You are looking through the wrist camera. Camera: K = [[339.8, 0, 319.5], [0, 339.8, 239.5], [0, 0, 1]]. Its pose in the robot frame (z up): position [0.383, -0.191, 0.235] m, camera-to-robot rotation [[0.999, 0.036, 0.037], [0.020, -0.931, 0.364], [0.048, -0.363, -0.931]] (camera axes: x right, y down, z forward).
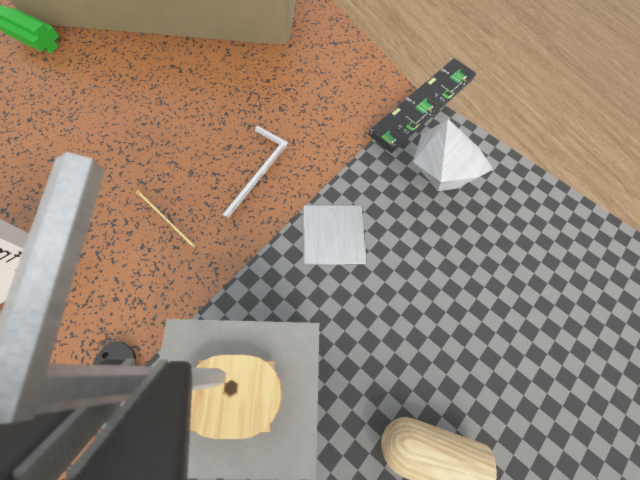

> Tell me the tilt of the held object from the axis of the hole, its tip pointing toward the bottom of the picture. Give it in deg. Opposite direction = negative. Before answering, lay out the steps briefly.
Tip at [218, 377]
50 mm back along its center line: [143, 382]
If it were straight, that would be at [156, 381]
The difference has a component of 1.2 px toward the bottom of the picture
At about 5.99 px/mm, that's 1.2 / 5.99 = 0.2 mm
Its rear end leans asin(0.2 / 50) = 0° that way
Answer: 0
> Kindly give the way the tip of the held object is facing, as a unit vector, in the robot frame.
[0.05, 0.00, -1.00]
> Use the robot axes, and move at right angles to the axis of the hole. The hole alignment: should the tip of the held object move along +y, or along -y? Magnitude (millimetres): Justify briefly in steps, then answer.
Move right ≈ 0.0 mm, along [1.00, 0.02, 0.00]
Move toward the bottom of the picture ≈ 3.8 mm, along [0.02, -1.00, 0.00]
y: 0.0 × 0.02 + 3.8 × -1.0 = -3.8 mm
Answer: -y, 3.8 mm
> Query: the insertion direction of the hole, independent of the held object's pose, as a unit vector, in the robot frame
[0.00, 0.00, -1.00]
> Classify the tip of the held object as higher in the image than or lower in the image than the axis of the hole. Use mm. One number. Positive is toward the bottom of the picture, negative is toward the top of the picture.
-3.8
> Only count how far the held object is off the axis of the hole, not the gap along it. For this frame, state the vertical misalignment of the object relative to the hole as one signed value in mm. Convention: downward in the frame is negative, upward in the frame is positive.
+3.8 mm
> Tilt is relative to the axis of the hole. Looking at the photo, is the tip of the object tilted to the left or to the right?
To the right.
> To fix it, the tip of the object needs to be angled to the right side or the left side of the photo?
It needs to be angled to the left side.
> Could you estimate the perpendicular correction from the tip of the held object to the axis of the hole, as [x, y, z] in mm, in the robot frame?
[0.0, -3.8, 0.0]
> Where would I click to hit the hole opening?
[230, 387]
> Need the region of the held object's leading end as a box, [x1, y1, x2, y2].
[210, 368, 226, 386]
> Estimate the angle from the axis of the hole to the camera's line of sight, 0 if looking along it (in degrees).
11°
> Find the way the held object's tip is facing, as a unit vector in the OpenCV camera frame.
[0.00, 0.36, 0.93]
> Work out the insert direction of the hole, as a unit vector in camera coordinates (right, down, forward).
[-0.05, 0.36, 0.93]
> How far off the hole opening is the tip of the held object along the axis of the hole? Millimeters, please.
Can't tell exactly when looking along the axis: roughly 17 to 33 mm. A side view would help.
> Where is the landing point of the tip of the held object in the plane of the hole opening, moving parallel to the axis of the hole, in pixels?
[231, 376]
